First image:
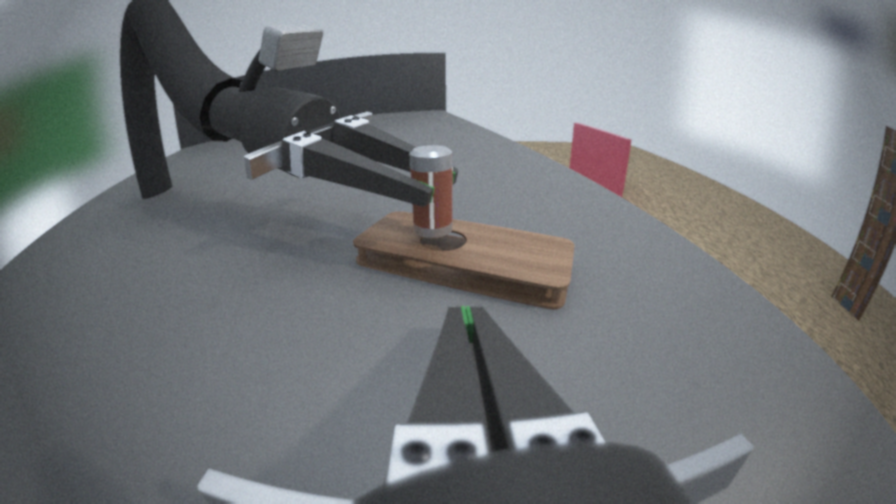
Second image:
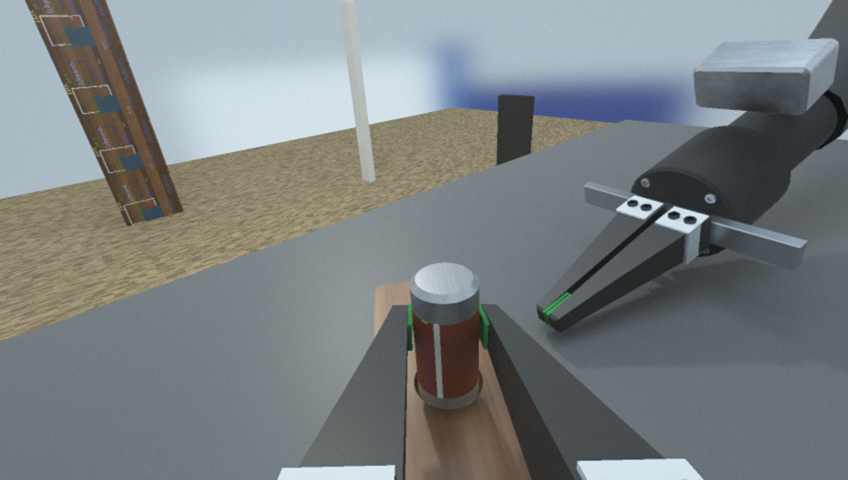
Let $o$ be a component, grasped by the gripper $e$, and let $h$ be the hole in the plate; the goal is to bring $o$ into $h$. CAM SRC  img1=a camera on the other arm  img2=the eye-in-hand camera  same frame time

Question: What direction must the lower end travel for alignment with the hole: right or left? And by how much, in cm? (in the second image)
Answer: 0.0 cm
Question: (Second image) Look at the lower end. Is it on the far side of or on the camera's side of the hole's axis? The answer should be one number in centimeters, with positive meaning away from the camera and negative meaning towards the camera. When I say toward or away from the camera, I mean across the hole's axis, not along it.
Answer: -0.7
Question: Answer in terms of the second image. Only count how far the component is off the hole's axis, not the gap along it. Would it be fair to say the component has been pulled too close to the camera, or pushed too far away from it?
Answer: pulled
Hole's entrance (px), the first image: (443,239)
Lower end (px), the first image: (433,231)
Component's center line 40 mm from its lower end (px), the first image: (431,165)
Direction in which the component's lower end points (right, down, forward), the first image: [0.01, 0.87, 0.50]
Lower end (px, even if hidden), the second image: (448,387)
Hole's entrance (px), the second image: (448,379)
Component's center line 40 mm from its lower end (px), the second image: (444,301)
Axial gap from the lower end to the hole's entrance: 0.3 cm
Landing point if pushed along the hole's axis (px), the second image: (448,394)
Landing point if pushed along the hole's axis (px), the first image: (433,237)
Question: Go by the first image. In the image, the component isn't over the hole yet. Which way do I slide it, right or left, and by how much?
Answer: Right, 6 mm
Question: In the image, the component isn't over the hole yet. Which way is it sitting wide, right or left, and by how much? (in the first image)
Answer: Left, 6 mm
